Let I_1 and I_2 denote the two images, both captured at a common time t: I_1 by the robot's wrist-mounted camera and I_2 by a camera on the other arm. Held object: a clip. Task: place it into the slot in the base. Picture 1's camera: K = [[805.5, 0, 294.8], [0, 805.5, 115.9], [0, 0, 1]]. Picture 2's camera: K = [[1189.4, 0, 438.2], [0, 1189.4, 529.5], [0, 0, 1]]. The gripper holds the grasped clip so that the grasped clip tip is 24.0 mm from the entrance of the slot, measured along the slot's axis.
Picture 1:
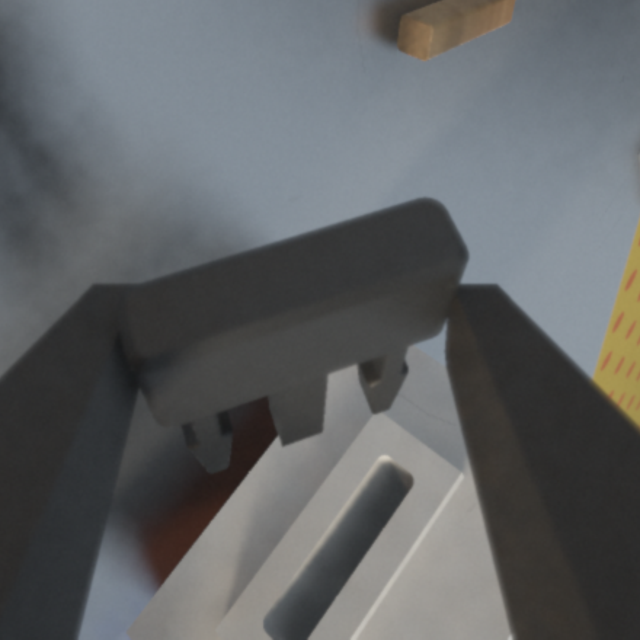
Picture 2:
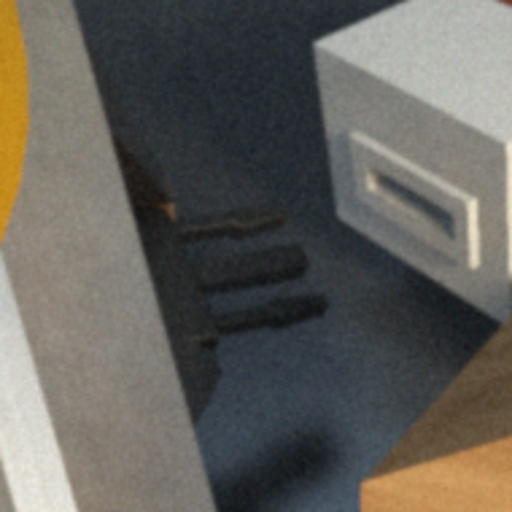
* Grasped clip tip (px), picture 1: (295, 421)
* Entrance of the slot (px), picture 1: (340, 550)
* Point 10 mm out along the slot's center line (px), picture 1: (323, 533)
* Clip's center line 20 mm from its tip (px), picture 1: (296, 366)
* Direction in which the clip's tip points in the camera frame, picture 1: [0.00, 0.61, 0.80]
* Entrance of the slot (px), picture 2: (409, 201)
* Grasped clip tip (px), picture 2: (302, 260)
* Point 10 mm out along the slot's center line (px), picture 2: (373, 220)
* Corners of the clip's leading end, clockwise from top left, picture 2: (284, 204), (329, 304), (321, 317), (277, 218)
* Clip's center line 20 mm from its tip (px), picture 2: (217, 275)
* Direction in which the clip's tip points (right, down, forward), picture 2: [0.83, -0.26, 0.49]
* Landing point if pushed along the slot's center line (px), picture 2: (388, 214)
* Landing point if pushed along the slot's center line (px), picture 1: (338, 474)
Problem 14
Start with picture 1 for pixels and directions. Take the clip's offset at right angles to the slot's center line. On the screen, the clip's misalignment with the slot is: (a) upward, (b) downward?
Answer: (a) upward
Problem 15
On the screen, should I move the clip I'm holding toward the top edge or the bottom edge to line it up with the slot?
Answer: bottom
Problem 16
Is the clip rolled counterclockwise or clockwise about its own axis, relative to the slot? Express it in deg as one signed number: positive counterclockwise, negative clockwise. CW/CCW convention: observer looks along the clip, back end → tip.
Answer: -30.0
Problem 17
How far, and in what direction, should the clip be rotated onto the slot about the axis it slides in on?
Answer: 30.0 degrees counterclockwise
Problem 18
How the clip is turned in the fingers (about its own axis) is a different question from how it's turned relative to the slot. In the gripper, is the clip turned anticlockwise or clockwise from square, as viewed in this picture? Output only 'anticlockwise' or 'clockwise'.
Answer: anticlockwise
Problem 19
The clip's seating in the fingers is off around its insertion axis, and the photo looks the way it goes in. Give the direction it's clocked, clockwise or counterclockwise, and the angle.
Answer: counterclockwise, 19.1°
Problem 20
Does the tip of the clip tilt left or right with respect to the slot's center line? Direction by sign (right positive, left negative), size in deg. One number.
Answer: -15.8
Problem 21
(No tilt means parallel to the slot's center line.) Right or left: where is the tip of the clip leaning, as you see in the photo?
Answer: left
